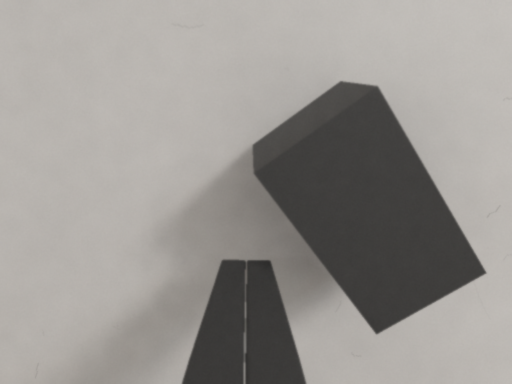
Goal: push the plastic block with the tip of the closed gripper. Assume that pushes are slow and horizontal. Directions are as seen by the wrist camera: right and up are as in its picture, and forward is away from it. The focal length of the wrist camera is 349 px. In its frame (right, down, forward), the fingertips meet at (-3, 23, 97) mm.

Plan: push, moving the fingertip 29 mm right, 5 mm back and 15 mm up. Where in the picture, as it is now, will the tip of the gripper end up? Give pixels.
(355, 222)

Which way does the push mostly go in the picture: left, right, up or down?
right

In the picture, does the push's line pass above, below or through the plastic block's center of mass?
Below it

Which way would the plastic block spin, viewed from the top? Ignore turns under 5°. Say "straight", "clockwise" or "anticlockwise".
anticlockwise
